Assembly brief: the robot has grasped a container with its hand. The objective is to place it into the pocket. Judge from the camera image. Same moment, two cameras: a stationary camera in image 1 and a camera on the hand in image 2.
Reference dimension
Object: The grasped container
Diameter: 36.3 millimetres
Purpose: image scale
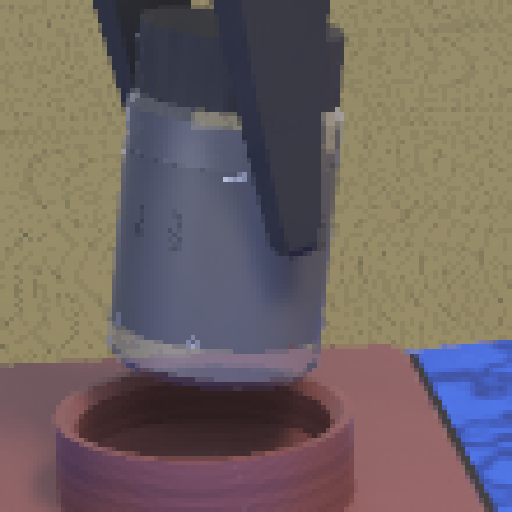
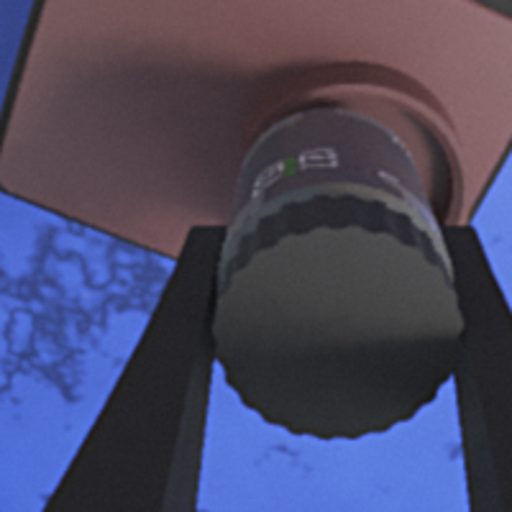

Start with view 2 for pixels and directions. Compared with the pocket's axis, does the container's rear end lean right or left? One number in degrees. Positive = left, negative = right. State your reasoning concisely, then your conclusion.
Leading end at (328, 193)
50 mm back along its center line: (336, 312)
If it were straight, that would be at (331, 346)
The difference has a component of 7.0 px right
At about 6.78 px/mm, that's 7.0 / 6.78 = 1.0 mm
Its rear end leans asin(1.0 / 50) = 1° that way, so its leading end points left
Final answer: -1
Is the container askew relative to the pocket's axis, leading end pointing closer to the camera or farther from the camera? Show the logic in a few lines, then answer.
If it were straight, the container would be seen about 27° from end-on
It's seen about 20° from end-on
Its rear end leans 27 - 20 = 7° closer to the camera, so its leading end points farther from the camera
Final answer: farther
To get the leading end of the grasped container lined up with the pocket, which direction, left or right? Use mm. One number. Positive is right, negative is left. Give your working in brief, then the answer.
Leading end at (328, 193), pocket at (352, 198)
Gap along the axis ≈ 6.5 mm
Pushed straight in, it lands at (328, 178)
Its miss has a component of 23.1 px left
Scale that way ≈ 4.79 px/mm
Offset = 23.1 / 4.79 = 4.8 mm
Final answer: 4.8
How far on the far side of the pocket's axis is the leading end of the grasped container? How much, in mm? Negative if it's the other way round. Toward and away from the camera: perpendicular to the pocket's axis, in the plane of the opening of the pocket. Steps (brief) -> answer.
View 2: leading end at (328, 193), pocket at (352, 198)
View 1: leading end at (212, 362), pocket at (204, 411)
Let g be the gap along the axis, d the offset away from view 2's camera, and s the offset to the right in view 2
s ≈ -4.8 mm
In view 2 it looks -1.4 mm out along the axis: 0.47 g + 0.88 d + 0.03 s = -1.4
In view 1 it looks 8.3 mm out along the axis: 0.94 g - 0.17 d - 0.28 s = 8.3
Solving: g = 6.5 mm, d = -4.9 mm
Final answer: -4.9
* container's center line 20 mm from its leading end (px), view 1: (222, 249)
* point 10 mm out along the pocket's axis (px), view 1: (202, 355)
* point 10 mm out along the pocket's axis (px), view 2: (353, 221)
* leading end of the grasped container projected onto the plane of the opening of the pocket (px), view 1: (213, 398)
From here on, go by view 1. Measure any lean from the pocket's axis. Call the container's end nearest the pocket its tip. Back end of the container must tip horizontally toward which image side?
Left
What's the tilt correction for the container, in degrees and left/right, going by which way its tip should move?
7° right
